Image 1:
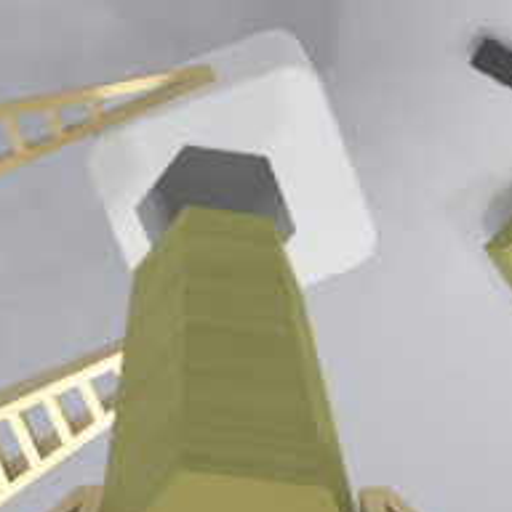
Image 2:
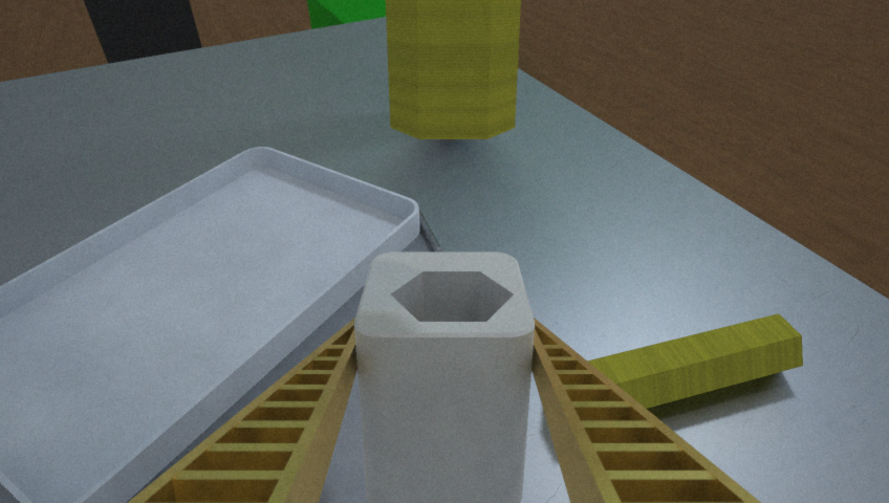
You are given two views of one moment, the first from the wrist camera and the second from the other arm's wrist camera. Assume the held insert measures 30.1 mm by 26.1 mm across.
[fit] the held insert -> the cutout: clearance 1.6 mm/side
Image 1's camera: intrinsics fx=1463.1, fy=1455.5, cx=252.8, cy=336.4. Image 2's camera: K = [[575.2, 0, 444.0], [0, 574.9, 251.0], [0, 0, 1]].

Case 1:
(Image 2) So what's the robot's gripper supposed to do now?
It's lined up and straight, so push it straight in.
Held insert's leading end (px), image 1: (218, 281)
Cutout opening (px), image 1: (216, 219)
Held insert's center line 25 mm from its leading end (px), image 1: (220, 325)
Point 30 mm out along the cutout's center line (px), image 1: (218, 258)
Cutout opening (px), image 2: (452, 294)
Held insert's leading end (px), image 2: (452, 127)
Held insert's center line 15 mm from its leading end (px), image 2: (452, 62)
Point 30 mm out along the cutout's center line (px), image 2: (452, 188)
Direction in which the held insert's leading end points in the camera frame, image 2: [0.00, 0.92, 0.40]
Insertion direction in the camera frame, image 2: [0.00, 0.92, 0.40]
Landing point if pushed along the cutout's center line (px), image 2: (451, 294)
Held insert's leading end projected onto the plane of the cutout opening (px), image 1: (214, 219)

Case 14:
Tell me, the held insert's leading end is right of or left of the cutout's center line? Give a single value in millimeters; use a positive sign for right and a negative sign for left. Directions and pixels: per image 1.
0
